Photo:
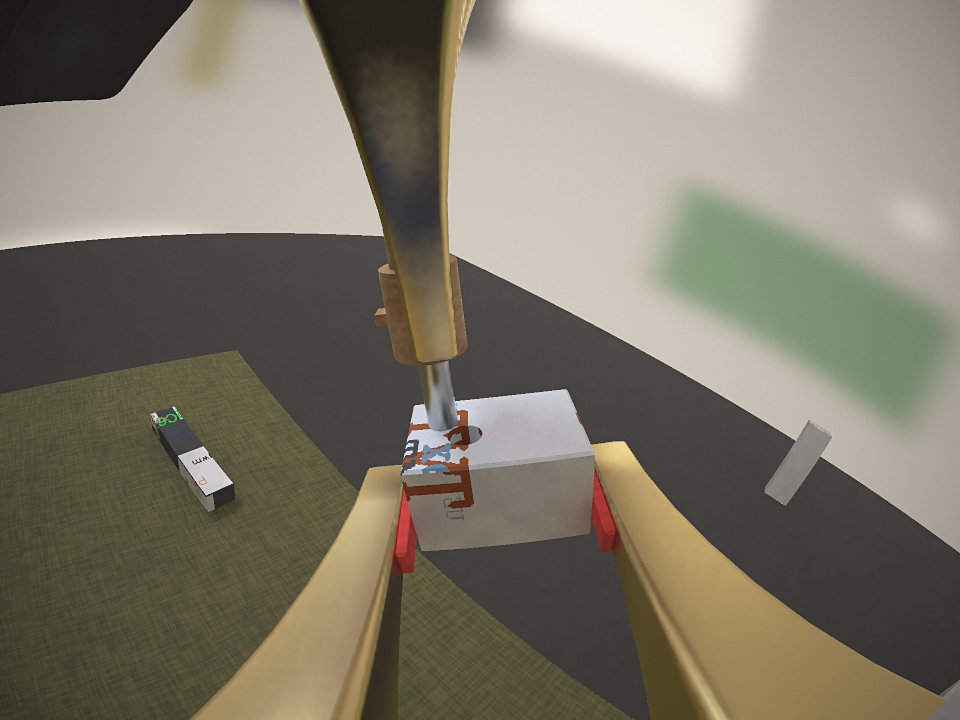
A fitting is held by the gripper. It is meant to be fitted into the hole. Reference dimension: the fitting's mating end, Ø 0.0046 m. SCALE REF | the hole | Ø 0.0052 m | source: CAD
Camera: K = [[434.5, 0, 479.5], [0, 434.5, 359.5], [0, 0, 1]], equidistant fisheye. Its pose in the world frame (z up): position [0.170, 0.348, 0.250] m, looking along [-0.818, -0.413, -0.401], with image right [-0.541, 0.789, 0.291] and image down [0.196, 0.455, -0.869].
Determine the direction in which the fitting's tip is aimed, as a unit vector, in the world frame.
[-0.22, 0.32, -0.92]
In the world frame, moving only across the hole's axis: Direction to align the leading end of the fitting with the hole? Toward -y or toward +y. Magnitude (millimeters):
+y, 4.5 mm
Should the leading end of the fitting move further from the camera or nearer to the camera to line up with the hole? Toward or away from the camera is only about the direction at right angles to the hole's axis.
nearer
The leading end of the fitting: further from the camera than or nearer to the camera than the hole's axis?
further
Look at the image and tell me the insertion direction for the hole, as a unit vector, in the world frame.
[-0.21, 0.32, -0.92]
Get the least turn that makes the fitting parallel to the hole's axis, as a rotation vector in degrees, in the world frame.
[0, 0, 0]
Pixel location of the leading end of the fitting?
(443, 423)
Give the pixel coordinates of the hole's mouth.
(464, 435)
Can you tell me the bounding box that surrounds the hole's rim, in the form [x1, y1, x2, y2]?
[447, 425, 482, 445]
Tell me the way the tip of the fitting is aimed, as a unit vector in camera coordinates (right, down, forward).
[0.11, 0.90, 0.42]
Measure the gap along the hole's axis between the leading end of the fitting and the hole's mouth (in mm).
0.1 mm
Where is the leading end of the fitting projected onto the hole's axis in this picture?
(464, 434)
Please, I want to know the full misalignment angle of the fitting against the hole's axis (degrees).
0°
